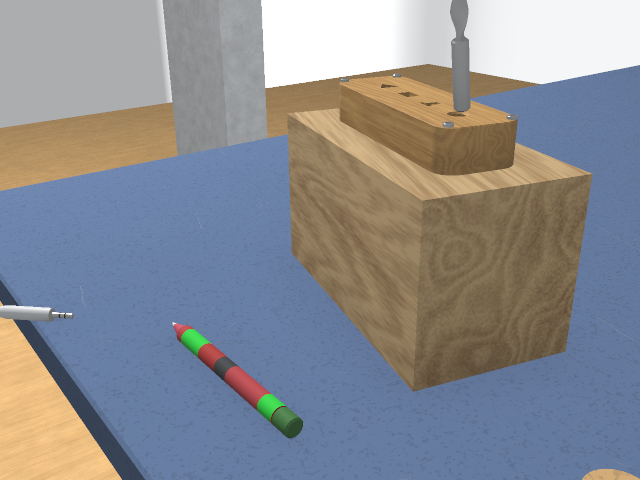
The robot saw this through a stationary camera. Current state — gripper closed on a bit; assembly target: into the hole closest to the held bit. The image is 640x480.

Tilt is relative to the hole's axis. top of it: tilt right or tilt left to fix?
right
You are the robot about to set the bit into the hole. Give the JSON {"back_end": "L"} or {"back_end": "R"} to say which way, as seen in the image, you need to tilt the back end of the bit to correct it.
{"back_end": "R"}
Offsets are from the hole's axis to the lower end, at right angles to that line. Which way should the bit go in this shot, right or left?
It should go left.
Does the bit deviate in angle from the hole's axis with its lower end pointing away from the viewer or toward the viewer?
Away
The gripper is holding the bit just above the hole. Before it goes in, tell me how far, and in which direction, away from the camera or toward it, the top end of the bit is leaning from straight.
11 degrees, toward the camera
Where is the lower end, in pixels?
(462, 109)
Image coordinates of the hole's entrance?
(457, 114)
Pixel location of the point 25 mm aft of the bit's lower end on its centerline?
(460, 64)
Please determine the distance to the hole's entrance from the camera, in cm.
38.7 cm
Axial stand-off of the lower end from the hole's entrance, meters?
0.0027 m
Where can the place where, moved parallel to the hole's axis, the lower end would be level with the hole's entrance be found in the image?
(461, 114)
